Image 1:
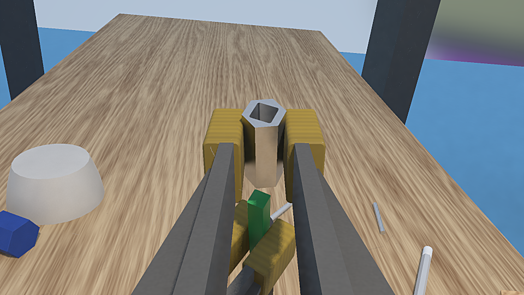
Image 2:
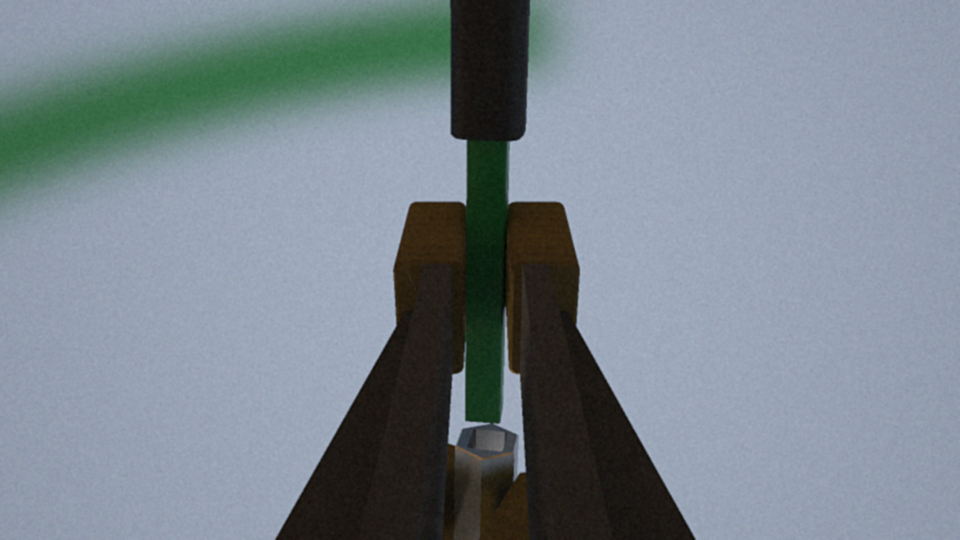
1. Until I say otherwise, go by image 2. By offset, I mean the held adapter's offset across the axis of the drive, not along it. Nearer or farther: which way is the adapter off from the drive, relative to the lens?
Farther
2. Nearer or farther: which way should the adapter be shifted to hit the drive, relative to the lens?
Nearer
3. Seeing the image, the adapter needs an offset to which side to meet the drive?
The left
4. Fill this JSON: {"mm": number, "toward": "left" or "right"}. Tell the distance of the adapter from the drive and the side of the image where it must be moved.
{"mm": 0.6, "toward": "left"}
